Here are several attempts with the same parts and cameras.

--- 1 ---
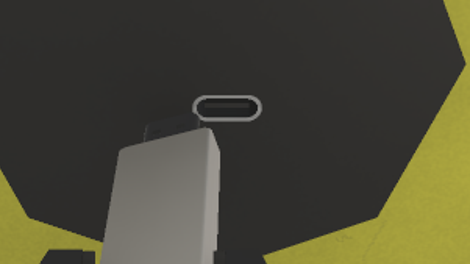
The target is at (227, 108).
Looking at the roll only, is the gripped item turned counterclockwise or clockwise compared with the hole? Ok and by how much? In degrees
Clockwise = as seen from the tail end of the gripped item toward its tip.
Counterclockwise, 18 degrees
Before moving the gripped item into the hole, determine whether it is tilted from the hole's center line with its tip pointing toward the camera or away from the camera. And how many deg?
Toward, 1 degree
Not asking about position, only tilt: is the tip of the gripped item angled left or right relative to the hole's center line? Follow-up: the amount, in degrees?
Right, 2 degrees

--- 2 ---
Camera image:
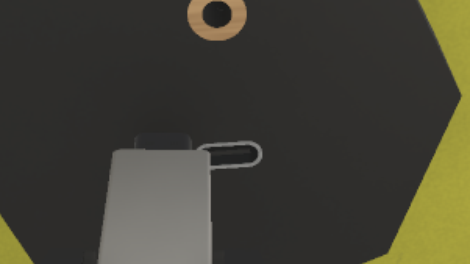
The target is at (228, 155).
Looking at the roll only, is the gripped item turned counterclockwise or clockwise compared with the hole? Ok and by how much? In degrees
Clockwise, 5 degrees
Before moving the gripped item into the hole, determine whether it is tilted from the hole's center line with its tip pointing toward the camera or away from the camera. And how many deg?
Away, 2 degrees
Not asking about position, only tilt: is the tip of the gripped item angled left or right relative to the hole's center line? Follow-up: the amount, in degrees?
0 degrees

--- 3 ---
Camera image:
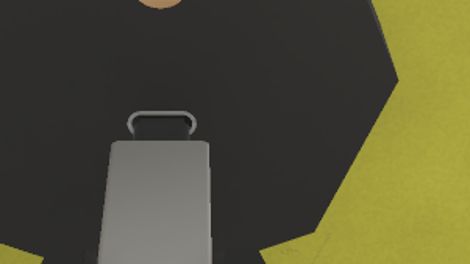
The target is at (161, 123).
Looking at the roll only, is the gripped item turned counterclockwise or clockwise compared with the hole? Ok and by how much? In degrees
0 degrees
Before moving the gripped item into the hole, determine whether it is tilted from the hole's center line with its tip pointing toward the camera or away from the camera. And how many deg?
0 degrees
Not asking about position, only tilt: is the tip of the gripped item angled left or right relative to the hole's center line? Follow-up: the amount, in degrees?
0 degrees

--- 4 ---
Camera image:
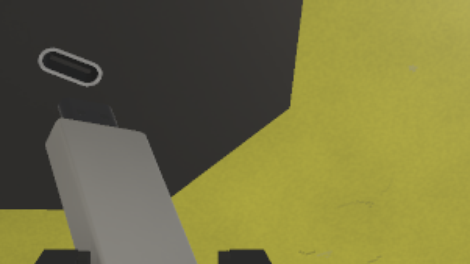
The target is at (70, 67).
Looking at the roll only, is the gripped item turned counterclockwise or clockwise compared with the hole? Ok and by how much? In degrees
Counterclockwise, 2 degrees
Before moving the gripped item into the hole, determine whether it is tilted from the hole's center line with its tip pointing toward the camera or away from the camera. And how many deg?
Toward, 5 degrees
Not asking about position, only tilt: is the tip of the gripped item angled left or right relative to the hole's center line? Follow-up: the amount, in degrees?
Left, 13 degrees

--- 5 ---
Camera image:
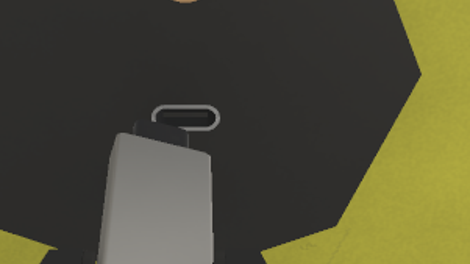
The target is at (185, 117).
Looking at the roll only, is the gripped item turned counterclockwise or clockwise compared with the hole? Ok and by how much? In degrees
Clockwise, 16 degrees
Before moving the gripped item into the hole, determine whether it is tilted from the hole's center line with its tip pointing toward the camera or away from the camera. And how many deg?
0 degrees
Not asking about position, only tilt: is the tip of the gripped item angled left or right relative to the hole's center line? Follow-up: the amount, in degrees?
0 degrees
